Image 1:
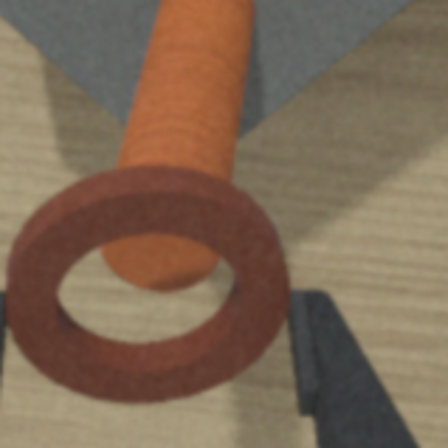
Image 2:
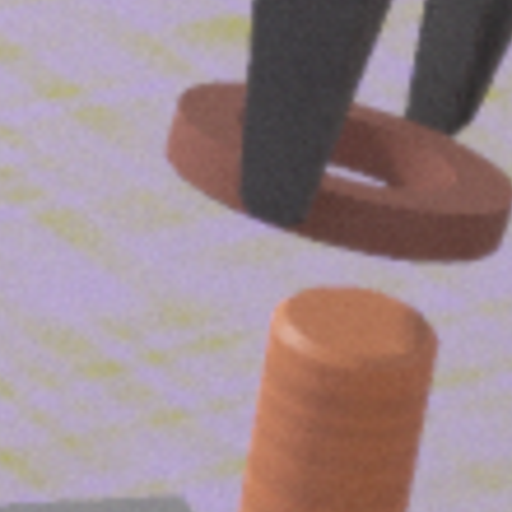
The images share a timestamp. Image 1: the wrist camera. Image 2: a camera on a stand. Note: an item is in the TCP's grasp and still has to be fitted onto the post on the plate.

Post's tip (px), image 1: [158, 249]
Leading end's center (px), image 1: [145, 277]
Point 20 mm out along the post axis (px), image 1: [133, 371]
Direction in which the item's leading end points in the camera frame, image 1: [-0.06, -0.69, 0.72]
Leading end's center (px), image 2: [332, 197]
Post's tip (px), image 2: [357, 320]
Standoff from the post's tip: 10 mm
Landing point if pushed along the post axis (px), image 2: [313, 305]
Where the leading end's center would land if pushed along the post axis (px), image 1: [157, 220]
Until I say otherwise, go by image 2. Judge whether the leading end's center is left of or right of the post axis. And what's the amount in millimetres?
Left, 4 mm
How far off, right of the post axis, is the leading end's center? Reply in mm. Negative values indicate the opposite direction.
-4
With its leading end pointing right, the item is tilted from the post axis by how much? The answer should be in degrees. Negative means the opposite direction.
-6
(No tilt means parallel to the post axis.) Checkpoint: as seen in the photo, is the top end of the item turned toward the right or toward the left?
right
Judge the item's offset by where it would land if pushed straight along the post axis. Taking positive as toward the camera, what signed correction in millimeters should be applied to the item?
+1 mm
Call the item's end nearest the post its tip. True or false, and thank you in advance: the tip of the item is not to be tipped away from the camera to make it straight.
False
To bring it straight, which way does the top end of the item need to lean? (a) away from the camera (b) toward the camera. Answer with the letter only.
b
